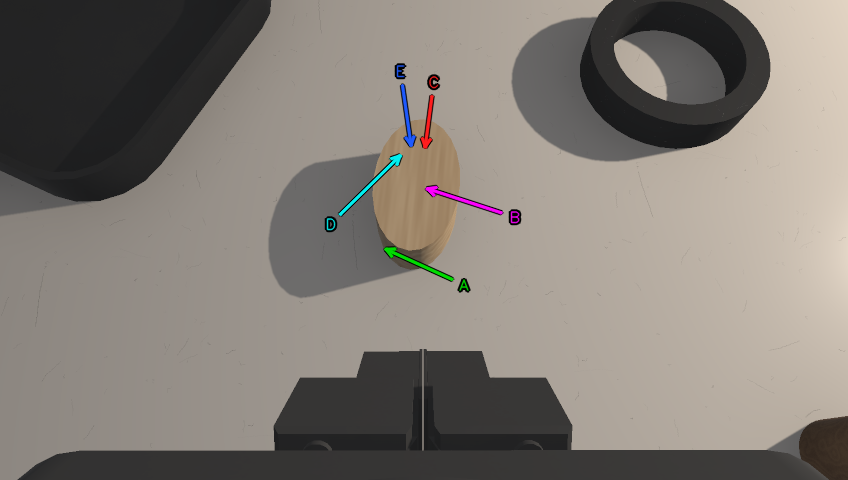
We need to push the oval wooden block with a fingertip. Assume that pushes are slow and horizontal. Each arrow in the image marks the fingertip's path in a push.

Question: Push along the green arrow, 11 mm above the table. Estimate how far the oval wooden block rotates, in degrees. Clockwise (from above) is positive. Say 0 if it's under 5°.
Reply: 36

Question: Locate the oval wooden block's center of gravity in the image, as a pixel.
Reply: (416, 193)
